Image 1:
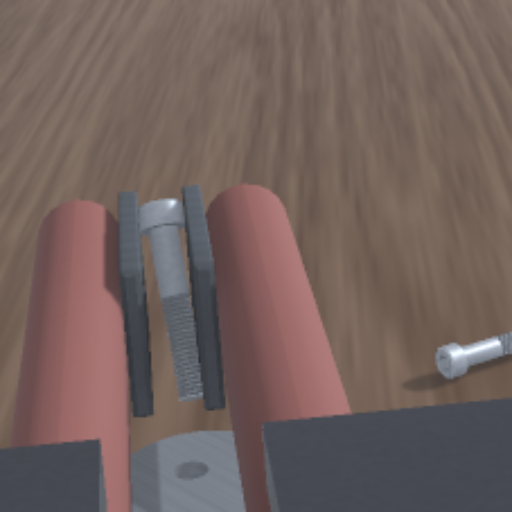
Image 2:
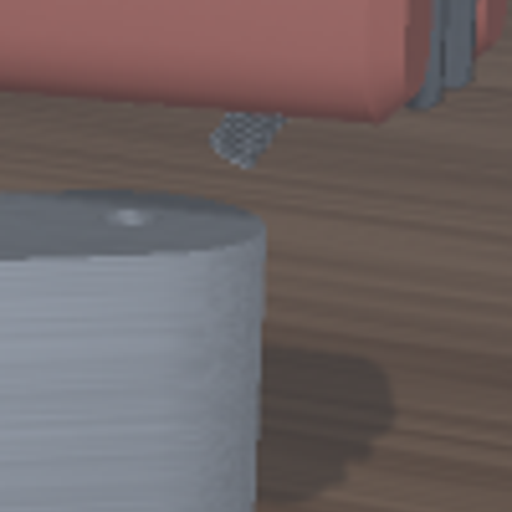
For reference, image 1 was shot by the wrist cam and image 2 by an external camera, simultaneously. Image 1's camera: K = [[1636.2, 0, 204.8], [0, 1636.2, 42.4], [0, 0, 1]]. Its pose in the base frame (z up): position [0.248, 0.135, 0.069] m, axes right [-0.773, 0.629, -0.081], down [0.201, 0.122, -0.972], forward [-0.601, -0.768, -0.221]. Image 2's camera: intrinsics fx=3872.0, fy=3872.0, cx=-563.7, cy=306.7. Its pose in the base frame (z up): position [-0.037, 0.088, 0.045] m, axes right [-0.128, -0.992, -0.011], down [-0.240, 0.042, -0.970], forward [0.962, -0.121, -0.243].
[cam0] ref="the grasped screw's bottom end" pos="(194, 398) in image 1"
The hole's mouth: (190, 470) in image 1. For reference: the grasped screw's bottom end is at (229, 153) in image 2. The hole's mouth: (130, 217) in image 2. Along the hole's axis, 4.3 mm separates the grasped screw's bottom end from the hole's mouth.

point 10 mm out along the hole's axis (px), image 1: (181, 369)
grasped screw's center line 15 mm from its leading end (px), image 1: (165, 245)
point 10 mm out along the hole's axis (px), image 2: (136, 40)
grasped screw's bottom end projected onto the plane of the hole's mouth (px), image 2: (226, 231)
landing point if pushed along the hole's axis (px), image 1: (198, 440)

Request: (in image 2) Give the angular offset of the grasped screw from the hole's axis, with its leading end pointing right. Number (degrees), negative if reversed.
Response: -32

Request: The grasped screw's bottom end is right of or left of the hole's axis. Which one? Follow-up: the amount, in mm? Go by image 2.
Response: right, 5.3 mm

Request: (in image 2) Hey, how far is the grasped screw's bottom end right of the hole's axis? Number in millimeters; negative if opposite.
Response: 5.3

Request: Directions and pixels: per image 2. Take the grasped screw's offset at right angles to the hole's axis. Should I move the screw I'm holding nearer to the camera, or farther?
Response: I should move it farther.

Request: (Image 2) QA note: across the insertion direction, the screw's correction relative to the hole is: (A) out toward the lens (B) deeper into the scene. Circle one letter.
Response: B

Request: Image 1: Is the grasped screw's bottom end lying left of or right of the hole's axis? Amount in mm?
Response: right, 0.9 mm

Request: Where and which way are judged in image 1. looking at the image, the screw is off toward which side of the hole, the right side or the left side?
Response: the right side

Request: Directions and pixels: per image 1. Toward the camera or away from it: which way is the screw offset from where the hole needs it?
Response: Away
